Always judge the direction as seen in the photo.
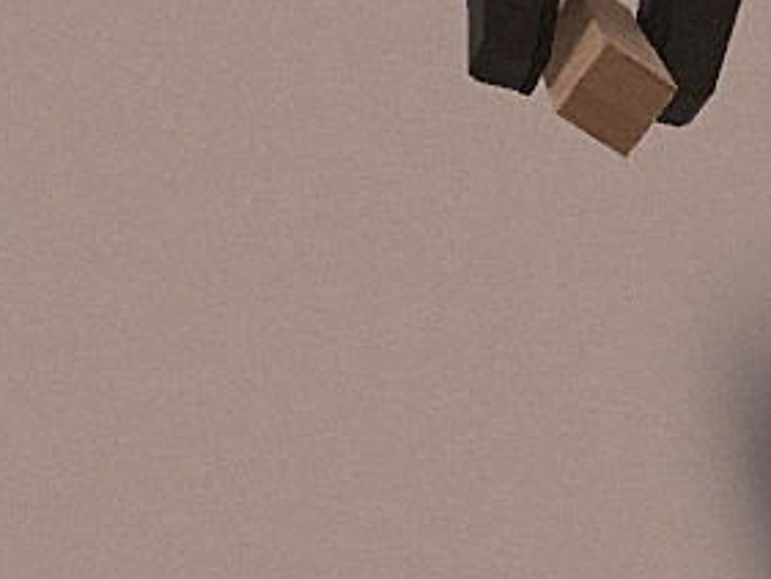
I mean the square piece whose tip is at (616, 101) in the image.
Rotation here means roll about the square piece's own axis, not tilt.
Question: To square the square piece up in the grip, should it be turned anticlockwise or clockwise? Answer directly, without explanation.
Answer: anticlockwise
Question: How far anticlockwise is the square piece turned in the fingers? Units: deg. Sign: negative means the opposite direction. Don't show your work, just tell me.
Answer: -20.2
